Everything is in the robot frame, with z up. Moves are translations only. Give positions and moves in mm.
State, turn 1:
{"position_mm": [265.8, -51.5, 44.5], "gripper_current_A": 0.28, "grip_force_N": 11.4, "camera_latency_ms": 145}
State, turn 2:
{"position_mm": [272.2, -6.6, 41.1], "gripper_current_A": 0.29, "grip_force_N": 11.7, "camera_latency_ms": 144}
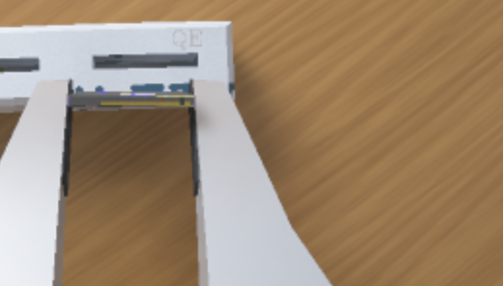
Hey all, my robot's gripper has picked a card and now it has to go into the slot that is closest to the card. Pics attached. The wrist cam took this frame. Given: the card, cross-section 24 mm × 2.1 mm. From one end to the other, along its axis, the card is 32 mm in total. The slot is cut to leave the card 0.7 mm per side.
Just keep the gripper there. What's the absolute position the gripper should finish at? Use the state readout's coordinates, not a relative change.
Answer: [272.2, -6.6, 41.1]
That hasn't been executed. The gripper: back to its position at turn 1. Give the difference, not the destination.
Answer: [-6.4, -44.9, 3.4]
